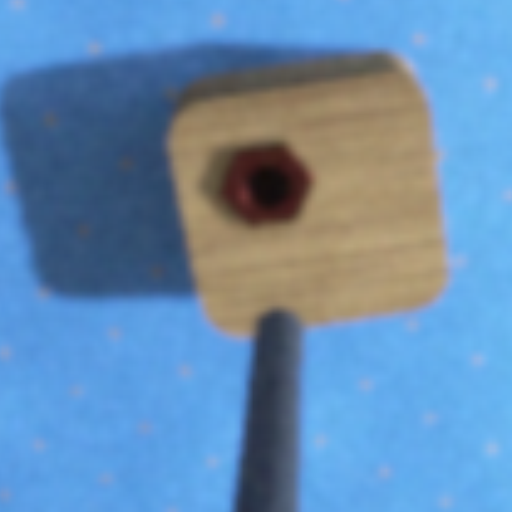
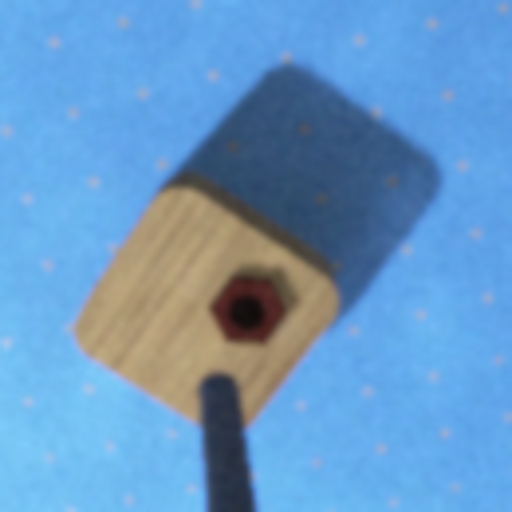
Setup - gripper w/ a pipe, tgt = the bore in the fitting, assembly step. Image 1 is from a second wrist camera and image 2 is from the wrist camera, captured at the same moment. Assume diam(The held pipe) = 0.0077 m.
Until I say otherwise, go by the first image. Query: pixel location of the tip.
(278, 330)

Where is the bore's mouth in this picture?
(267, 188)

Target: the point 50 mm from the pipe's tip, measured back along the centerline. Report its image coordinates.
(266, 504)

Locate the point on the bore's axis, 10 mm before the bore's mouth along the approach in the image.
(268, 208)

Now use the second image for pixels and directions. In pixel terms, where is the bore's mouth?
(247, 312)

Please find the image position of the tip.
(218, 390)

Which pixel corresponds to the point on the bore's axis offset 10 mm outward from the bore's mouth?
(246, 329)

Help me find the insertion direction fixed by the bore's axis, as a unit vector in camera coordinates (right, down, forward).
[0.00, -0.27, 0.96]

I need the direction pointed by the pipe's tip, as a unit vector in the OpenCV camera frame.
[-0.11, -0.28, 0.95]

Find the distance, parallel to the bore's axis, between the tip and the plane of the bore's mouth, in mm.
Hard to tell from this far: about 36 to 59 mm. A closer look would settle it.

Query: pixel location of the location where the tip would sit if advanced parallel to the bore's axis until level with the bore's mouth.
(230, 301)

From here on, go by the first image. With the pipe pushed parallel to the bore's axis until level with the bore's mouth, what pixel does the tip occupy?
(270, 211)

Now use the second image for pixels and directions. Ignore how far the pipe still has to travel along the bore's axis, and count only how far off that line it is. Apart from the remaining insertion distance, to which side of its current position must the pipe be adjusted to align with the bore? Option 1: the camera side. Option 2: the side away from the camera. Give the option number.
2

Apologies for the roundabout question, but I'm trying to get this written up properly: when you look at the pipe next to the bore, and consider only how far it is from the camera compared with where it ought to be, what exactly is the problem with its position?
It's too close to the camera

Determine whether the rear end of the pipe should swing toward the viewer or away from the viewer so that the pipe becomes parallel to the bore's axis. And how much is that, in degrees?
0°

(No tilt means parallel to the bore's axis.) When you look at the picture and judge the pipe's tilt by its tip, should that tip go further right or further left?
The tip should go further right.

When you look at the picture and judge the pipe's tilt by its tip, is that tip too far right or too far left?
The tip is too far left.
